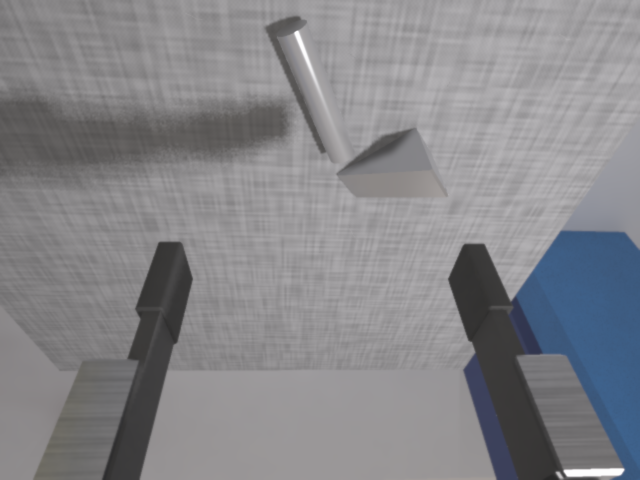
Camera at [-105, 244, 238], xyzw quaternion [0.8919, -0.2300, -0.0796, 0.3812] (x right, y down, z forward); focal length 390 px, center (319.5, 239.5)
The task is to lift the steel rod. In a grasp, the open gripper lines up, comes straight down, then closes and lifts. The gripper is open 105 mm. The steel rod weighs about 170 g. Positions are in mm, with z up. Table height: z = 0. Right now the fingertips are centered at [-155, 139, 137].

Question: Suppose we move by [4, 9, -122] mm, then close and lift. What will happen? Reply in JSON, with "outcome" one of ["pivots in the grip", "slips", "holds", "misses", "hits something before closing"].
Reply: {"outcome": "slips"}
